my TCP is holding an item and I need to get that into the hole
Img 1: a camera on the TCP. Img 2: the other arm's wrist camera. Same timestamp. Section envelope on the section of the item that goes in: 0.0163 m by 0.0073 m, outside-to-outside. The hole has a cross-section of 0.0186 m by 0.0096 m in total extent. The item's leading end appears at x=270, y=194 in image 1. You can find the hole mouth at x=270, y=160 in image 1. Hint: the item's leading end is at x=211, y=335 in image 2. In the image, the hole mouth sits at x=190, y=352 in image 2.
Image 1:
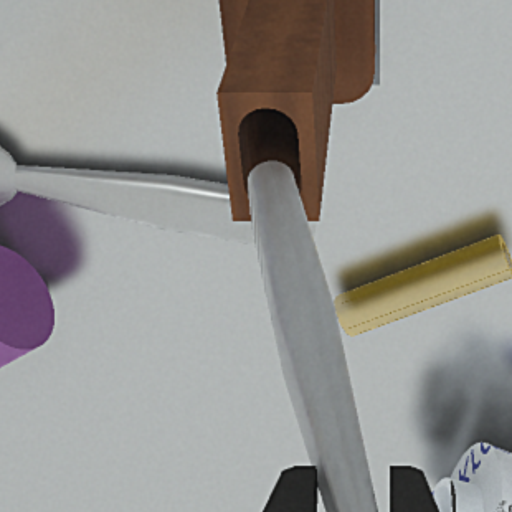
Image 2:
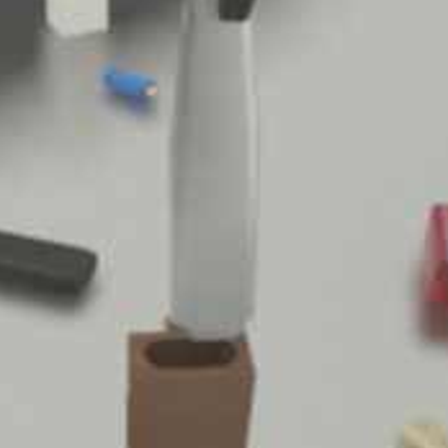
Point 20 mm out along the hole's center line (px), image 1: x=255, y=228
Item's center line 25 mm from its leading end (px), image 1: x=292, y=282
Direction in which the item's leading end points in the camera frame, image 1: [-0.23, -0.56, 0.80]
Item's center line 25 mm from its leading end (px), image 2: x=213, y=211
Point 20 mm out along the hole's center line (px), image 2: x=196, y=268
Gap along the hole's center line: 0.4 cm
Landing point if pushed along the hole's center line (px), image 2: x=210, y=351
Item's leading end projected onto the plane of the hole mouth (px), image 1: x=272, y=181

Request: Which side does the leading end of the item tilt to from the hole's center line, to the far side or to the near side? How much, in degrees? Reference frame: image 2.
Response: Near side, 13°

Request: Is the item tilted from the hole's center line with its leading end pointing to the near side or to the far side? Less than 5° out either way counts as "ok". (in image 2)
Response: Near side

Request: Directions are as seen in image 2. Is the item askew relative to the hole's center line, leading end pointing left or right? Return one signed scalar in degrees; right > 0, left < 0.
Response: +4

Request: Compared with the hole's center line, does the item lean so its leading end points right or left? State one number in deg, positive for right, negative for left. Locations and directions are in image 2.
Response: +4

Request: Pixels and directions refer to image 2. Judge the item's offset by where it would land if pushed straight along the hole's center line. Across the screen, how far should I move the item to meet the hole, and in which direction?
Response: 4 mm to the left

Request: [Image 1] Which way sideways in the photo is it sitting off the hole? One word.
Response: right
